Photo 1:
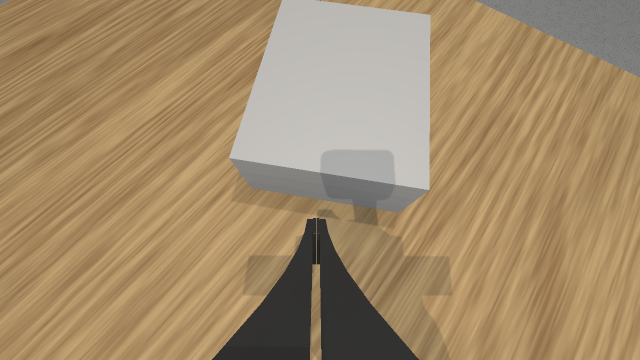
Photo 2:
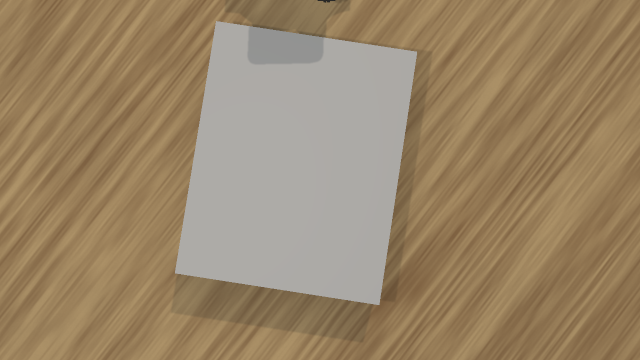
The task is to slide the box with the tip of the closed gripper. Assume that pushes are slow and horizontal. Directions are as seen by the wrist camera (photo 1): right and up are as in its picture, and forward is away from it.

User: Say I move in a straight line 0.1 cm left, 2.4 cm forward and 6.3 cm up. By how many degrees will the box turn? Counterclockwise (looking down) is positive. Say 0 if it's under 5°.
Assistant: -8
